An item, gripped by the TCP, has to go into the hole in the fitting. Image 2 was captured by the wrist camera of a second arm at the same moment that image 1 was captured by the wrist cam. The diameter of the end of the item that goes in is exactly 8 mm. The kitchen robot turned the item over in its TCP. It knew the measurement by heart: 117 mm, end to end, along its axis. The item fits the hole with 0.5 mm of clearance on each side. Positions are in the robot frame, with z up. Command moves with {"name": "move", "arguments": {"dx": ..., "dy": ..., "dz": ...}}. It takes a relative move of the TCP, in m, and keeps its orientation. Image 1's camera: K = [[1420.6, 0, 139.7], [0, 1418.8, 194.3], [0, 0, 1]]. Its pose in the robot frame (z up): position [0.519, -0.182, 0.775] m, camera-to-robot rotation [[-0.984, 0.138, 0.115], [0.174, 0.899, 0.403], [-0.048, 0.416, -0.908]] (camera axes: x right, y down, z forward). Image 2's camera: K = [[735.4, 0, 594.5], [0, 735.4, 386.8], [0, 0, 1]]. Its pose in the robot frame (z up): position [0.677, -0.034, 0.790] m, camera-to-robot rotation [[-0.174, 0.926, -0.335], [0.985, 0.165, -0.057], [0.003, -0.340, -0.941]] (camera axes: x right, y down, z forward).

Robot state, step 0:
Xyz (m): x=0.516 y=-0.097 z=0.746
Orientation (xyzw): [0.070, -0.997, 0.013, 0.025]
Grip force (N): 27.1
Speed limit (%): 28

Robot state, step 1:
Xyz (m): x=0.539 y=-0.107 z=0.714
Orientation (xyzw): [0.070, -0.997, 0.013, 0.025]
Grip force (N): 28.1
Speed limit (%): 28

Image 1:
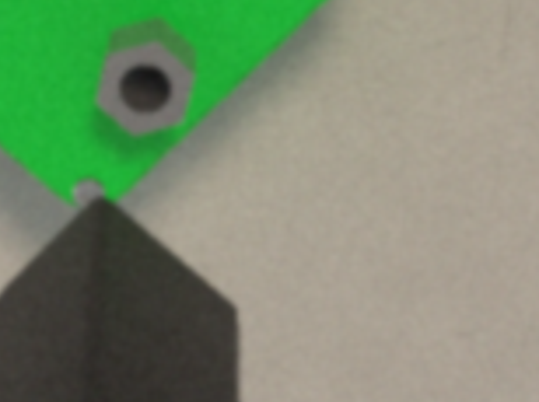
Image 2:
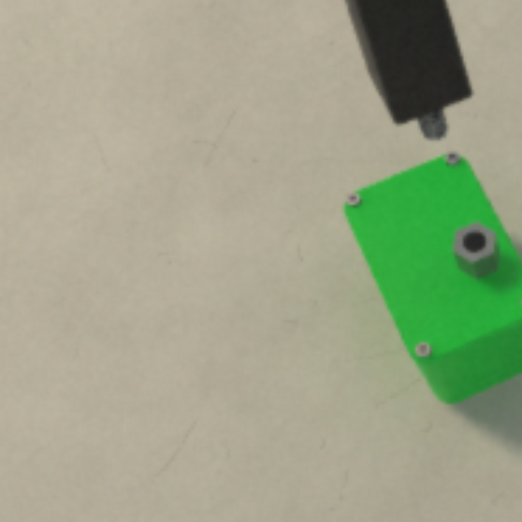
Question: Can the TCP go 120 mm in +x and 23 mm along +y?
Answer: {"name": "move", "arguments": {"dx": 0.120, "dy": 0.023, "dz": 0.000}}
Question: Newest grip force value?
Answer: 28.1 N
